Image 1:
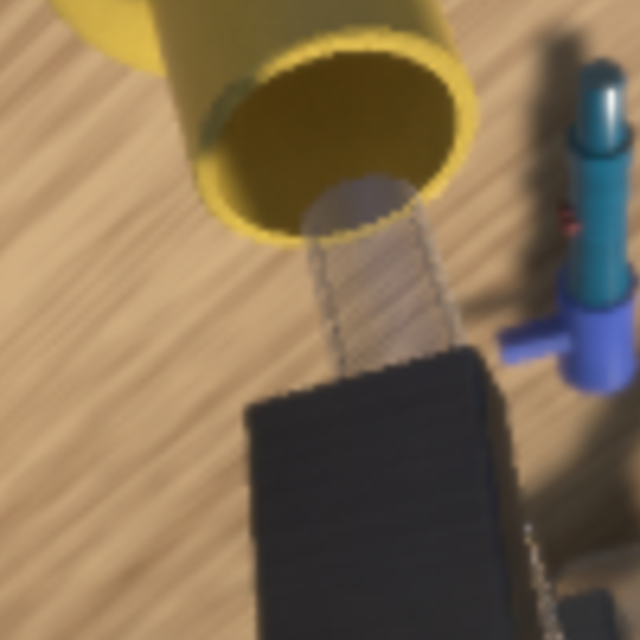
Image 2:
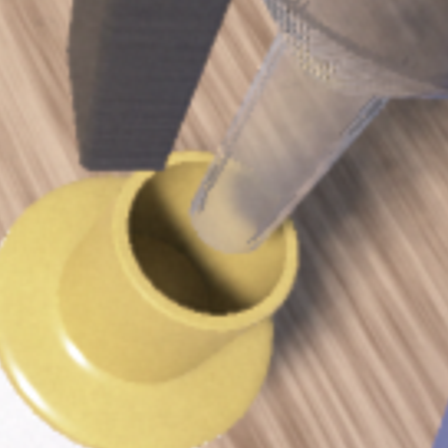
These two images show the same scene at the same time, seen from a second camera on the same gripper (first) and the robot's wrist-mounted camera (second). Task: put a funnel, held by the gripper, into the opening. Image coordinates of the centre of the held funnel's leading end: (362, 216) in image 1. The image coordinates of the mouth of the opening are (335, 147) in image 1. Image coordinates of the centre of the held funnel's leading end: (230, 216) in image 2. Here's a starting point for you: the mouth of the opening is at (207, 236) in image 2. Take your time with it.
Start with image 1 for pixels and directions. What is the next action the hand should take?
Swing the funnel's rear end 3° right and 5° toward the camera, pivoting on its tip. Then push it straight in.
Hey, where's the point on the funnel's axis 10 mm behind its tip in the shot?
(389, 321)
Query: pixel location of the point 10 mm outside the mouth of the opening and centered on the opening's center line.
(364, 238)
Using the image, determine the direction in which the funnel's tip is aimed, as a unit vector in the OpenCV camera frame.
[-0.14, -0.85, 0.50]
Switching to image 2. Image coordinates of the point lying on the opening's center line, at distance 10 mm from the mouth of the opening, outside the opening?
(237, 207)
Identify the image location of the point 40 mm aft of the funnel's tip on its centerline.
(354, 33)
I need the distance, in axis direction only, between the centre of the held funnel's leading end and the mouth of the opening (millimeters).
7.8 mm
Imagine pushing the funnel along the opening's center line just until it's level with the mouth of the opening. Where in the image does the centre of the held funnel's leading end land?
(207, 238)
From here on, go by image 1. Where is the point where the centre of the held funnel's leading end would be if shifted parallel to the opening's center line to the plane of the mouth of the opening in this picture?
(339, 146)
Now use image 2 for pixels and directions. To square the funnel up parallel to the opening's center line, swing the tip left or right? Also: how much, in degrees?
Left, 5°
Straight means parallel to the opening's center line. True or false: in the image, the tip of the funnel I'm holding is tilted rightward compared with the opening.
True
